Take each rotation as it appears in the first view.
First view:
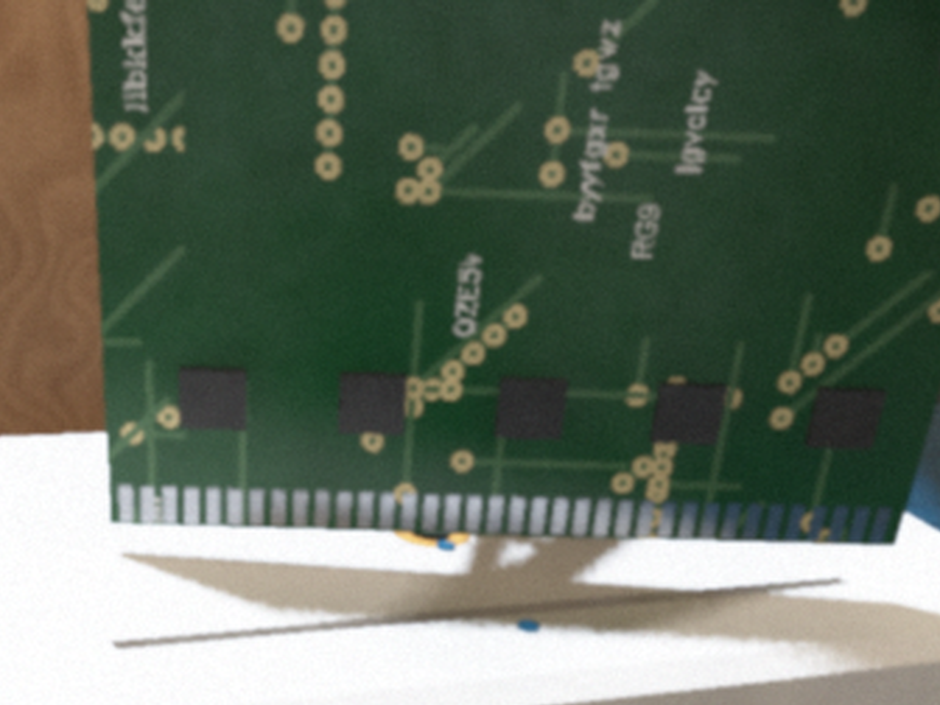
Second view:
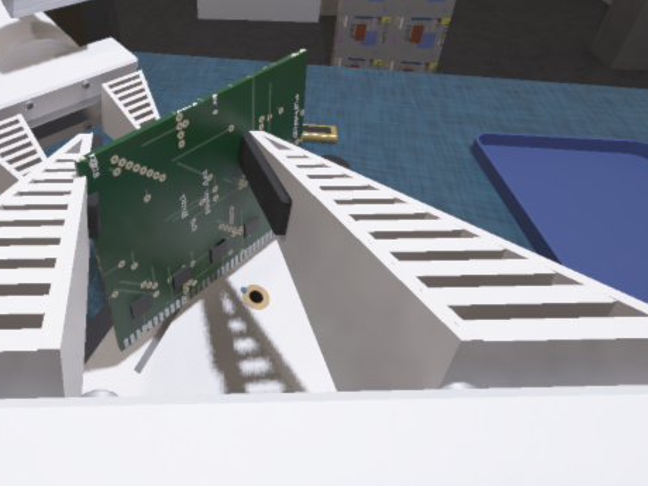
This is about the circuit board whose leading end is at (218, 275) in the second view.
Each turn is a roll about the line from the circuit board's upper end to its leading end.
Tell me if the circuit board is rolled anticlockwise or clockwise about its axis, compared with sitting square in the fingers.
anticlockwise
